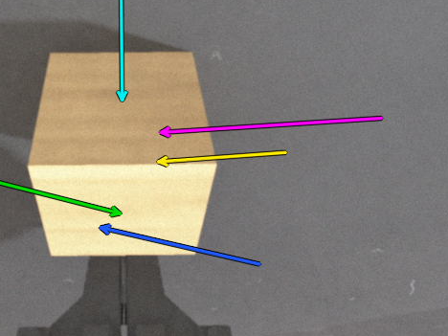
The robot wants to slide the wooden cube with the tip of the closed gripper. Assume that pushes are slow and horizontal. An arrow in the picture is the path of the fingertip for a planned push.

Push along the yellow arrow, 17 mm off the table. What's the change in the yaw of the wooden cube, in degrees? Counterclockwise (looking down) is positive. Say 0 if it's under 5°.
0
